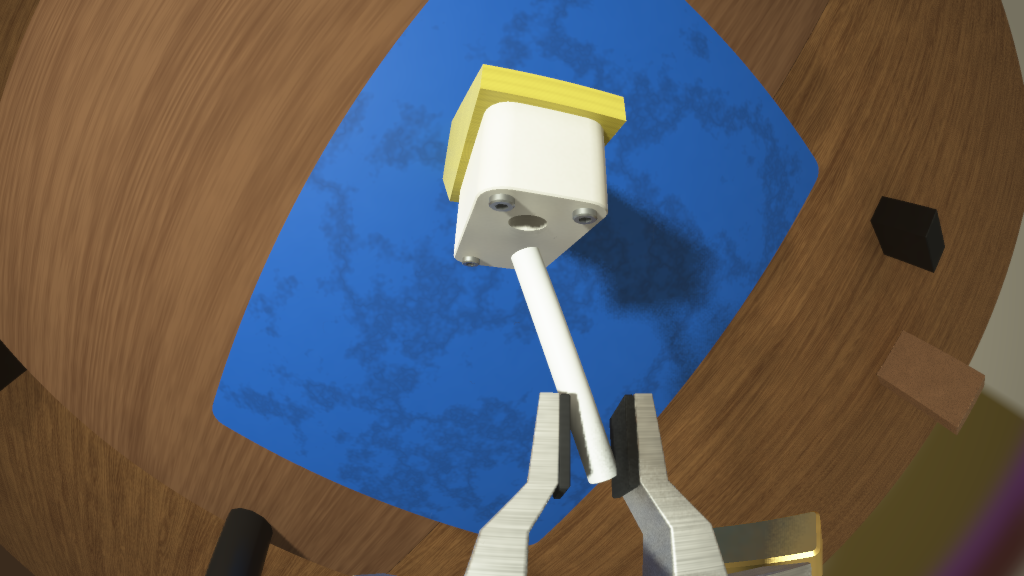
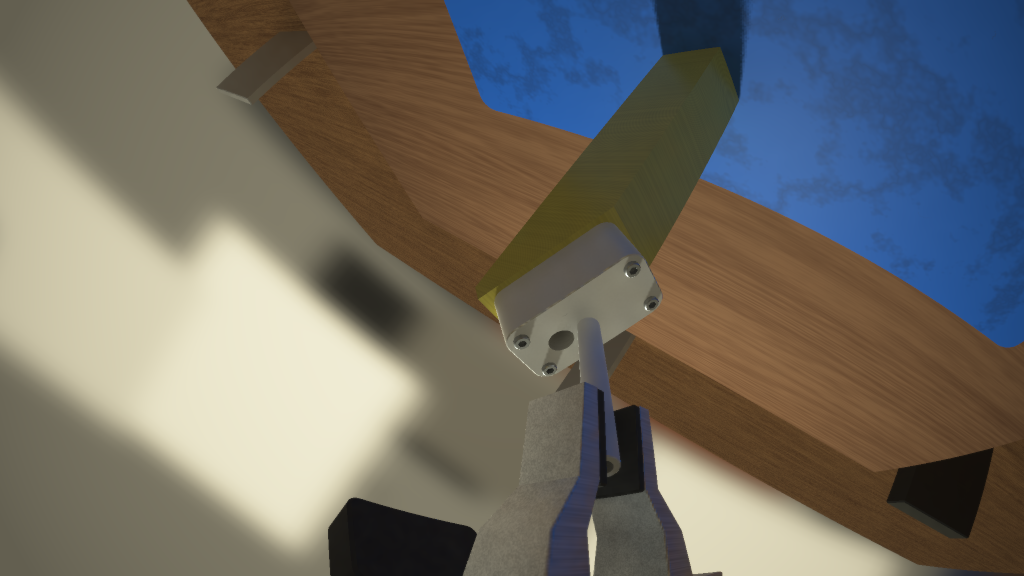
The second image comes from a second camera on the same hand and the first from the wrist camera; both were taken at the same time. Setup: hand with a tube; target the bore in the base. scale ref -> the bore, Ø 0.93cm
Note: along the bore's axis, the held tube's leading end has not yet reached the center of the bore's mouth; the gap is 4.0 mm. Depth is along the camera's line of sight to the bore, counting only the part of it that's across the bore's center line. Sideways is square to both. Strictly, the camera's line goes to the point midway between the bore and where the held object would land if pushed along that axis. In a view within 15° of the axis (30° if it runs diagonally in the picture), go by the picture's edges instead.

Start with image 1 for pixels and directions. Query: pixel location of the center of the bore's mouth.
(527, 223)
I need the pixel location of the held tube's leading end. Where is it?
(525, 253)
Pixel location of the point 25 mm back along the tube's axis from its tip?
(558, 345)
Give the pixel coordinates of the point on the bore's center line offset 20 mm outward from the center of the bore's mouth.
(524, 306)
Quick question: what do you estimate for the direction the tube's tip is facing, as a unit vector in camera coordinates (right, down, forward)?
[-0.31, -0.90, 0.30]
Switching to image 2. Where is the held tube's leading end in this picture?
(588, 327)
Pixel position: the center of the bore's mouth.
(561, 340)
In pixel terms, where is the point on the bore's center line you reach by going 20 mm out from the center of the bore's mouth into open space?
(580, 383)
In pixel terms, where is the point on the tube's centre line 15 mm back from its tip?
(591, 352)
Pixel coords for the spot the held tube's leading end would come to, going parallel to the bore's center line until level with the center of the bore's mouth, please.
(584, 319)
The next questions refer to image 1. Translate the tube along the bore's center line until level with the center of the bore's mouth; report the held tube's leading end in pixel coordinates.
(525, 239)
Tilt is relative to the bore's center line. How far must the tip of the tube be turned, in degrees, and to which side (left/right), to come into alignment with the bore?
21 degrees, right
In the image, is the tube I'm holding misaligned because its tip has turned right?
No
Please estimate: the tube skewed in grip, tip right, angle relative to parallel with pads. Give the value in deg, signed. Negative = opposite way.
-21
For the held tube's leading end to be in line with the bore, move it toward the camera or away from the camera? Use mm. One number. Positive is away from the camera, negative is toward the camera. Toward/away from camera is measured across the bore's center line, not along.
-10.9
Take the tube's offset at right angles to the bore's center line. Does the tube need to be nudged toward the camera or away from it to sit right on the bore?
Toward it
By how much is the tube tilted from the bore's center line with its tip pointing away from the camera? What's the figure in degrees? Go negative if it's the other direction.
3
